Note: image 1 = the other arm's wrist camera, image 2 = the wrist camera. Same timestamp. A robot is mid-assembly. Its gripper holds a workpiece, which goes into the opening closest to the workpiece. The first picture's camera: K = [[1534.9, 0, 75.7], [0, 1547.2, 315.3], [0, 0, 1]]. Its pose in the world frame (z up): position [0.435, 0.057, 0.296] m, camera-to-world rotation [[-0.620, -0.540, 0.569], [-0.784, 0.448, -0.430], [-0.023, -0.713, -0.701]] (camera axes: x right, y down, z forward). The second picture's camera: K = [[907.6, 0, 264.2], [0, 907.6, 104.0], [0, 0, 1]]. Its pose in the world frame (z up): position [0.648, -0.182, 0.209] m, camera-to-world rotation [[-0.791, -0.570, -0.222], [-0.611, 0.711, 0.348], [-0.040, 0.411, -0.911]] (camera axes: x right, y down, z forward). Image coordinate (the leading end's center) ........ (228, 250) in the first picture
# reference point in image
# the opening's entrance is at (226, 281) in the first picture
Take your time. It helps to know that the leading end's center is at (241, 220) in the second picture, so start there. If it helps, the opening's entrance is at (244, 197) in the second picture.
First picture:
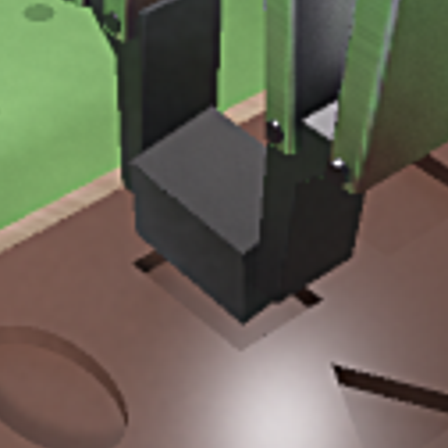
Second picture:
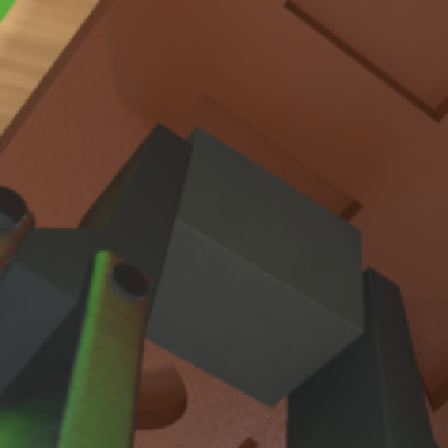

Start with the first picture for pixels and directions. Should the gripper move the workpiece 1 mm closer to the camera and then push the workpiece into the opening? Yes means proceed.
No. Swing the workpiece's tail end 2.8 degrees right and 8.4 degrees farther from the camera, pivoting on its leading end. Then make that move, and push it straight in.
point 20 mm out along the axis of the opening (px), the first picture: (230, 209)
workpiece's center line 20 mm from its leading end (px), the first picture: (227, 185)
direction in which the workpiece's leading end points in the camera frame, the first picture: [0.09, 0.61, 0.79]
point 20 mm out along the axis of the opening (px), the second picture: (236, 262)
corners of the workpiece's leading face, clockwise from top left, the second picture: (197, 125), (361, 230), (279, 304), (122, 211)
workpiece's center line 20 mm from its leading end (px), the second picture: (228, 308)
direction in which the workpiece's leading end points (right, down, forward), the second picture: [0.07, -0.54, 0.84]
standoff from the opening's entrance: 8 mm
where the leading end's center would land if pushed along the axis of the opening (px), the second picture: (244, 195)
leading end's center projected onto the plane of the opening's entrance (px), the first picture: (226, 279)

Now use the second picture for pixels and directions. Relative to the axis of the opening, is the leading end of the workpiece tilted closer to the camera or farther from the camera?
closer

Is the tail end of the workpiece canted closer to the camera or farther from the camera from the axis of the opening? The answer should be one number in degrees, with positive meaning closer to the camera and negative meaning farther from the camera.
-8.8
